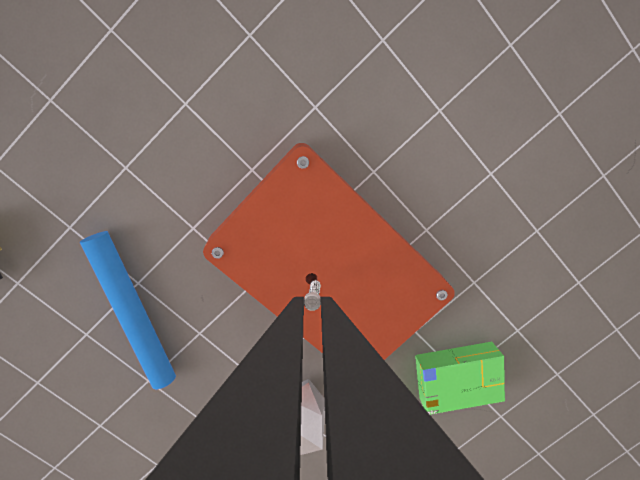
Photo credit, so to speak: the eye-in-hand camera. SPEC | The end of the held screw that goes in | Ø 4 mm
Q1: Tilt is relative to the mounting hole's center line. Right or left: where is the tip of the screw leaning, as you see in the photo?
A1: right

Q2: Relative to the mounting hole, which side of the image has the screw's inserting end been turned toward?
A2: Right

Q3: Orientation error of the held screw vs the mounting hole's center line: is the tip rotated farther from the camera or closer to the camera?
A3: Farther

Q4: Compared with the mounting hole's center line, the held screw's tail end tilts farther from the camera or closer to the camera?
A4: Closer

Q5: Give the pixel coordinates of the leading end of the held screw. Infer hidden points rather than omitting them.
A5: [315, 284]

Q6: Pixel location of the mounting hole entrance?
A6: [311, 278]

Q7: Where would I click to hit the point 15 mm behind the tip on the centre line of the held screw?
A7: [313, 297]

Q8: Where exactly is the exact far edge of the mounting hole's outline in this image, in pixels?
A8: [312, 284]

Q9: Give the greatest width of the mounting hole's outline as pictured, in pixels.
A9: 13

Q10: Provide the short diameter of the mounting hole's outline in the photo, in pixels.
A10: 11

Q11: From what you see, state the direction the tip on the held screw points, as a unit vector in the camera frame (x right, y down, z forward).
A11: [0.06, -0.21, 0.97]

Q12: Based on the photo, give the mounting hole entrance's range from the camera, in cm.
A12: 18.8 cm

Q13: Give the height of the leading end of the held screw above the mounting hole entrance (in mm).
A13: 8.9

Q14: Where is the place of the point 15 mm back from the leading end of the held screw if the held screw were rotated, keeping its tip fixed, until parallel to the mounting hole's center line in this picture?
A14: [318, 301]

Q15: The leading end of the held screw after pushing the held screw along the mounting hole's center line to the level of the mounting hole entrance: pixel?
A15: [314, 276]

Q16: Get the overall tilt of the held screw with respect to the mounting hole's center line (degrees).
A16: 10
